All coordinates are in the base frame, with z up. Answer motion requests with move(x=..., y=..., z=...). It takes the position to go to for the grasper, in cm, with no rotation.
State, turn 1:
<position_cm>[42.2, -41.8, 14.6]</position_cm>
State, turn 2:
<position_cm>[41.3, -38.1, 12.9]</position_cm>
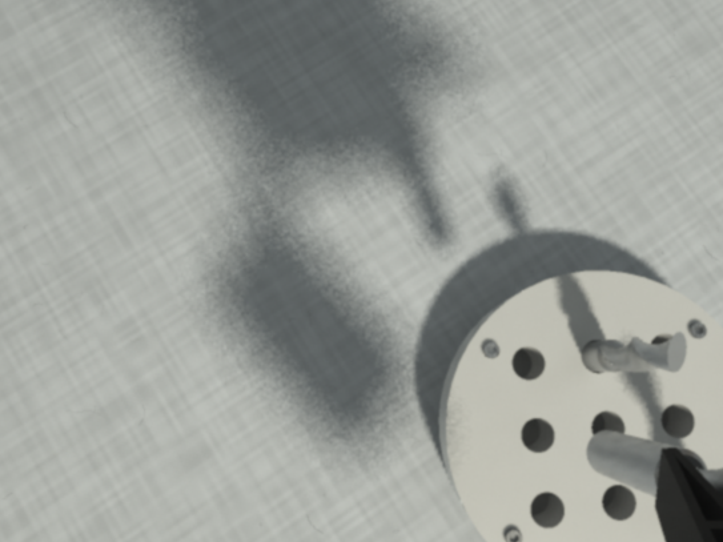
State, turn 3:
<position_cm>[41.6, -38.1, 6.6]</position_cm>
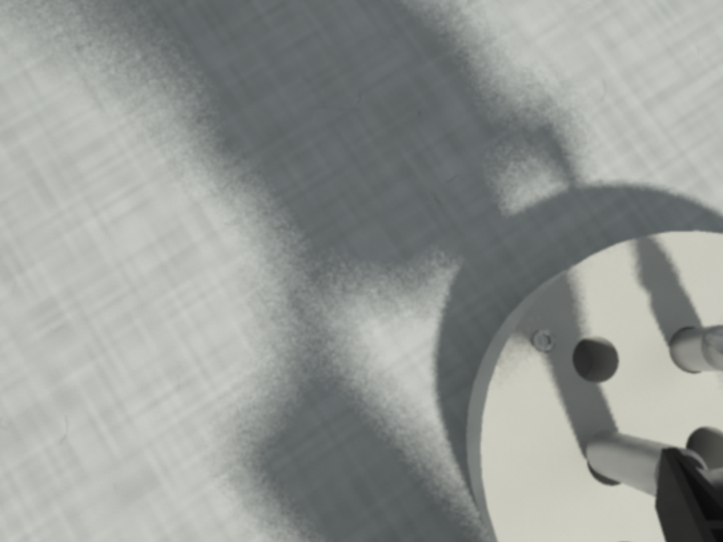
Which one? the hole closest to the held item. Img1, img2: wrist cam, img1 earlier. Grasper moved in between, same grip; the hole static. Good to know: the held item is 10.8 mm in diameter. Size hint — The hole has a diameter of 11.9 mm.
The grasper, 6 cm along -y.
move(x=41.6, y=-44.1, z=6.6)
